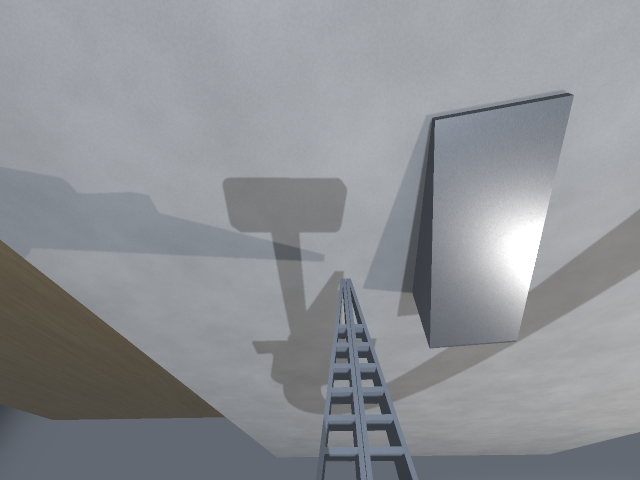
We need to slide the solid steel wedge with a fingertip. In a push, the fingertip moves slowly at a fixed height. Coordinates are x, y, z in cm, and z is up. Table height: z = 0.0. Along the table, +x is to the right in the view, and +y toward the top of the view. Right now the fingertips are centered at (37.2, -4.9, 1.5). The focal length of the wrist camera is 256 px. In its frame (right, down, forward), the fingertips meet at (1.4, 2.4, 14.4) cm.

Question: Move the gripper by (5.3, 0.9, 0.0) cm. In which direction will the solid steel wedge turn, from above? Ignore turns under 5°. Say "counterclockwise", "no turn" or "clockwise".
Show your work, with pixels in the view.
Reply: The push goes from (345, 281) to (444, 271).
In the view, it goes mostly right.
The center of mass is at (468, 264).
The push's line passes through the center of mass.
Pushing right, through the center of mass, slides it with almost no turn.
Answer: no turn

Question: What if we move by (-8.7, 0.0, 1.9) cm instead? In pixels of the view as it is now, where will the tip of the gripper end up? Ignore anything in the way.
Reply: (177, 312)

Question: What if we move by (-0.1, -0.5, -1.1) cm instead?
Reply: (341, 272)

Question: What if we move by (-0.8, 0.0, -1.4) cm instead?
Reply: (330, 263)

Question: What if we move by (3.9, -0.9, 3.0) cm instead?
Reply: (426, 340)

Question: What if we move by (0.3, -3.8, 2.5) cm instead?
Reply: (349, 354)
